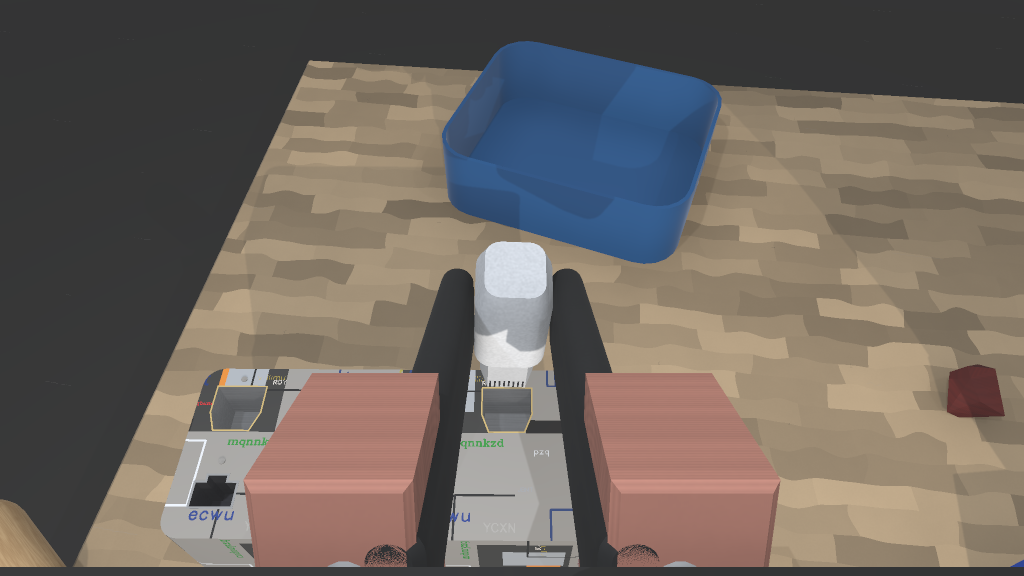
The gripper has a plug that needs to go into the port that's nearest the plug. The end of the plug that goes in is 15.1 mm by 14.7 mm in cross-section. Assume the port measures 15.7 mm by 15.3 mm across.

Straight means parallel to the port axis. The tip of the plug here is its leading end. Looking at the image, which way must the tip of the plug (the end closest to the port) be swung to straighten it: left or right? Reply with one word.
right
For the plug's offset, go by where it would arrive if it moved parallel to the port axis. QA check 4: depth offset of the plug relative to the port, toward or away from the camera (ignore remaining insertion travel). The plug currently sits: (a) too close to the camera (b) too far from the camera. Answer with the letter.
a
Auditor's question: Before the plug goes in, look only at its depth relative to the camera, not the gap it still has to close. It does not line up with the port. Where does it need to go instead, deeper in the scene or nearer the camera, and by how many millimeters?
Deeper in the scene, 1.1 mm
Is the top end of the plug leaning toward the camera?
Yes
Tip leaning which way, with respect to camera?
Away from the camera.
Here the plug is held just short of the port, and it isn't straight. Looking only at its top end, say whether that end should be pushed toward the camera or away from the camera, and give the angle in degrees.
Away from the camera, 5°
